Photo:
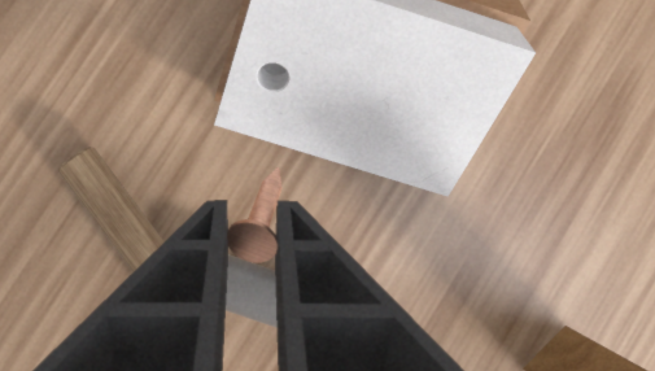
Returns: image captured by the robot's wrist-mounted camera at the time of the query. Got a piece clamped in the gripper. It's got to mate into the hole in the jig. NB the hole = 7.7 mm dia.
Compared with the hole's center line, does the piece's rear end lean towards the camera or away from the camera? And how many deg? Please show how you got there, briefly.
Tip at (278, 168)
20 mm back along its center line: (258, 222)
If it were straight, that would be at (270, 223)
The difference has a component of 1.5 px away from the camera
At about 3.52 px/mm, that's 1.5 / 3.52 = 0.4 mm
Its rear end leans asin(0.4 / 20) = 1° that way, so its tip points towards the camera
Final answer: Away, 1 deg
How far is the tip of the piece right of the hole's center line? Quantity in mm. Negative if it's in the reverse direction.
+5.1
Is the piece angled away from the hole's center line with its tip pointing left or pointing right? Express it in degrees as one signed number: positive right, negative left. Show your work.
Tip at (278, 168)
20 mm back along its center line: (258, 222)
If it were straight, that would be at (270, 223)
The difference has a component of 11.5 px left
At about 4.64 px/mm, that's 11.5 / 4.64 = 2.5 mm
Its rear end leans asin(2.5 / 20) = 7° that way, so its tip points right
Final answer: +7
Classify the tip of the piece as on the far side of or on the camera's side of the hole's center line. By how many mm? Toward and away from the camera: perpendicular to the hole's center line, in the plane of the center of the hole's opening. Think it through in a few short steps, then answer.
Tip at (278, 168), hole at (272, 77)
Gap along the axis ≈ 12.3 mm
Pushed straight in, it lands at (282, 141)
Its miss has a component of 61.2 px away from the camera
Scale that way ≈ 3.37 px/mm
Offset = 61.2 / 3.37 = 18.2 mm
Final answer: Far side, 18.2 mm
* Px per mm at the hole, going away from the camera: 3.6
